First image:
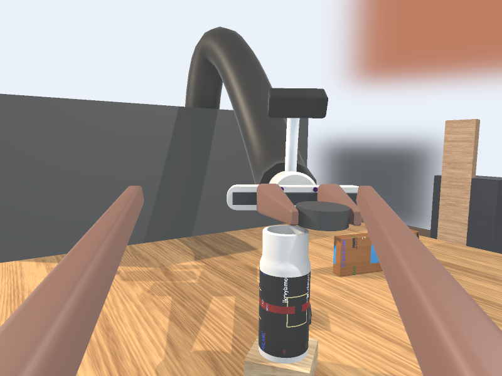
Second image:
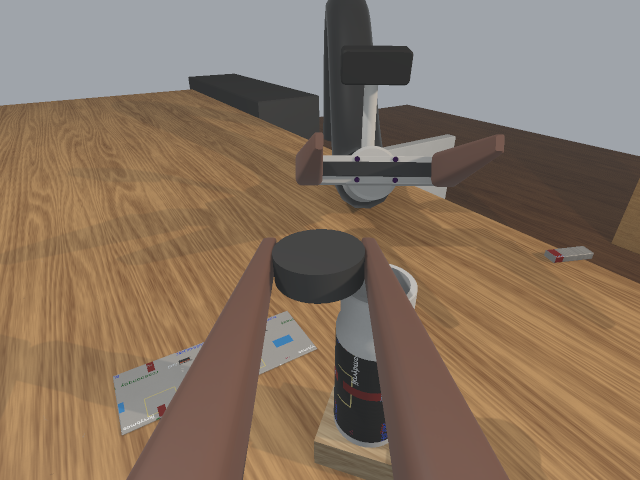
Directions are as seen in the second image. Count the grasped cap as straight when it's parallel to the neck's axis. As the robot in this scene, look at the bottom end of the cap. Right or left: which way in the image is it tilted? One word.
right
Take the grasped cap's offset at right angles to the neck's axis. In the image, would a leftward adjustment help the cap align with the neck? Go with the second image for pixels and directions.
No
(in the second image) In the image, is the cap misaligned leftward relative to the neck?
Yes
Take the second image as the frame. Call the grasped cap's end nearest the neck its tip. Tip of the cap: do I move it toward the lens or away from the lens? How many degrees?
Away from the lens, 2°
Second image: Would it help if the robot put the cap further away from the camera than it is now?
Yes
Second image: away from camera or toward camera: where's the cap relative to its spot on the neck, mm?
toward camera, 4 mm
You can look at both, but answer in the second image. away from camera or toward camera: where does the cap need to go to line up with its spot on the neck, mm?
away from camera, 4 mm
